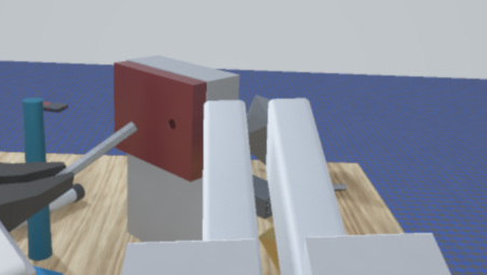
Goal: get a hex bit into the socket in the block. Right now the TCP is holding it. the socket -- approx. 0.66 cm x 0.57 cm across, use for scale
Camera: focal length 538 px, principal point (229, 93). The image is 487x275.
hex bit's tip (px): (134, 126)
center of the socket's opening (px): (171, 124)
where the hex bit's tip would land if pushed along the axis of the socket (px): (171, 116)
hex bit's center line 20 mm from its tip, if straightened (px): (103, 133)
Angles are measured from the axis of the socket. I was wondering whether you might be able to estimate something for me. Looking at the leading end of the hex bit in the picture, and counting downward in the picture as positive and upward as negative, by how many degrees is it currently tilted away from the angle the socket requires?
-21°
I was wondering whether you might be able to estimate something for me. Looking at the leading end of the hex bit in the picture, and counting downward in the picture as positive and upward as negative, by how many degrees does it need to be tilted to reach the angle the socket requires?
+21°
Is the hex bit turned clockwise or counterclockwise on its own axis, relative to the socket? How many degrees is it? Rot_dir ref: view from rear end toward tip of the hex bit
Can't tell exactly from this view: somewhere between 28° clockwise and 9° counterclockwise. A closer look or another angle would help.
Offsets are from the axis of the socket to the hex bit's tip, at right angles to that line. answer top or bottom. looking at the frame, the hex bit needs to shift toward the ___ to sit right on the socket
bottom
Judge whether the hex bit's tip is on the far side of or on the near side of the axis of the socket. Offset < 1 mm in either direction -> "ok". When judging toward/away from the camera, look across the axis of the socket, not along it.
near side
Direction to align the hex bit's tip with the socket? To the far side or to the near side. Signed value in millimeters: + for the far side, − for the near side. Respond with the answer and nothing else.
1.7
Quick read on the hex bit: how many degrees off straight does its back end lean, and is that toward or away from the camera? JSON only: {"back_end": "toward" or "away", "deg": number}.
{"back_end": "away", "deg": 16}
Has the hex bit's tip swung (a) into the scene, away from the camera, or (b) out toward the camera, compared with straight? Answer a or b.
b
